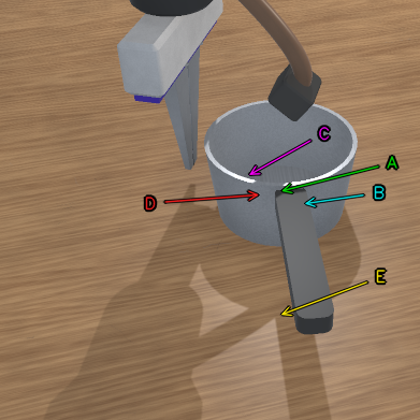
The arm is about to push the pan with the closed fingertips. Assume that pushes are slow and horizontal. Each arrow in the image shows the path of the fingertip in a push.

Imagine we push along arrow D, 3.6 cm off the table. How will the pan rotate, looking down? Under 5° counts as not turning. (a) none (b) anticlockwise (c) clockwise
b

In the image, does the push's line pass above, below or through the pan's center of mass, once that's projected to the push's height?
Below it

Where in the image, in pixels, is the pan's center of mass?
(281, 185)

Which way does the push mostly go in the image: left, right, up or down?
right

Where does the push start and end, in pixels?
From (165, 201) to (257, 194)
